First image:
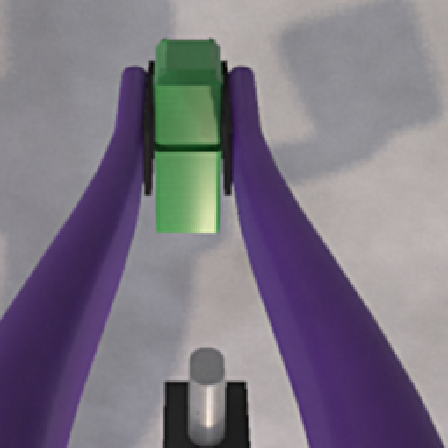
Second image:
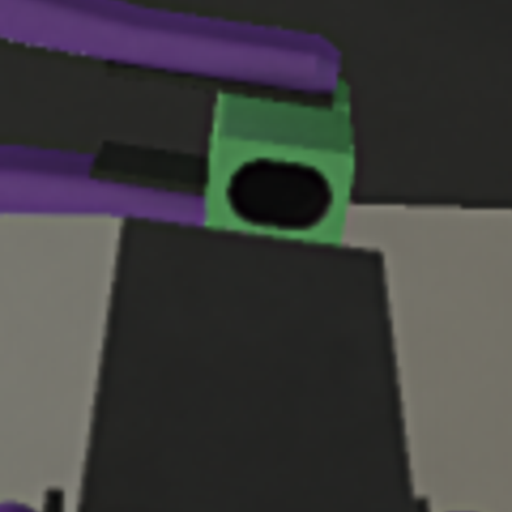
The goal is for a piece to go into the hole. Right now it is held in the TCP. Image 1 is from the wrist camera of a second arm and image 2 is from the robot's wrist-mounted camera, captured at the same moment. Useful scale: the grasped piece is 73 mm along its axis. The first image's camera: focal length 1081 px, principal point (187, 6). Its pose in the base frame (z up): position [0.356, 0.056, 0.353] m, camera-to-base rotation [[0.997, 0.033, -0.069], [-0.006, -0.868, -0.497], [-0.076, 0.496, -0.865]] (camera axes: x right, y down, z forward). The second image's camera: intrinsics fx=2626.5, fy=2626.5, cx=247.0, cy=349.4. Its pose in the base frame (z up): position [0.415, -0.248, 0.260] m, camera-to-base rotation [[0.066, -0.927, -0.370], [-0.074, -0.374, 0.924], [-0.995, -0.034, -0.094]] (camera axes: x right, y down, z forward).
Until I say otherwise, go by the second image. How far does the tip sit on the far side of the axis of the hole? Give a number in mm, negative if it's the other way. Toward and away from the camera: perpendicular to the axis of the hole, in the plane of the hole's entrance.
-3
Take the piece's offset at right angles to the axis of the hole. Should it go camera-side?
No.
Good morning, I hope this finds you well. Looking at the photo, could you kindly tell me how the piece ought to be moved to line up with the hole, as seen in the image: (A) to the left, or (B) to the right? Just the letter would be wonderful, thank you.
B
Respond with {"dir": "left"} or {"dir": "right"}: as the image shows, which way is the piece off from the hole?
{"dir": "left"}
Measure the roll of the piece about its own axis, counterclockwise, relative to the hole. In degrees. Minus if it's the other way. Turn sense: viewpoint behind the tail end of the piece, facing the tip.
0
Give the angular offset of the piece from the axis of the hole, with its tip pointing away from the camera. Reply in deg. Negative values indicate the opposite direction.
0
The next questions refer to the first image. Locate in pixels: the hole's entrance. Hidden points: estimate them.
(187, 207)
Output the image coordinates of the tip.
(207, 365)
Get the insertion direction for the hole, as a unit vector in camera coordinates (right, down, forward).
[0.00, -0.90, -0.43]
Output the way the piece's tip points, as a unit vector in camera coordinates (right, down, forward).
[0.00, -0.90, -0.43]
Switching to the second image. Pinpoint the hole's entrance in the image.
(279, 195)
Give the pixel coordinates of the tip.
(241, 263)
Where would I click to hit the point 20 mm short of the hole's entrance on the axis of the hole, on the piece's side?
(281, 278)
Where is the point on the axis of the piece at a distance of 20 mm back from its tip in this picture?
(239, 365)
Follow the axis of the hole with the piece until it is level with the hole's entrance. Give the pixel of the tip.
(243, 157)
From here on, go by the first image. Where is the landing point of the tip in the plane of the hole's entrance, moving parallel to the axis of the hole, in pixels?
(208, 222)
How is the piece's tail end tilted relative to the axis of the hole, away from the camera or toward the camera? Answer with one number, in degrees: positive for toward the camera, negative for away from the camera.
0
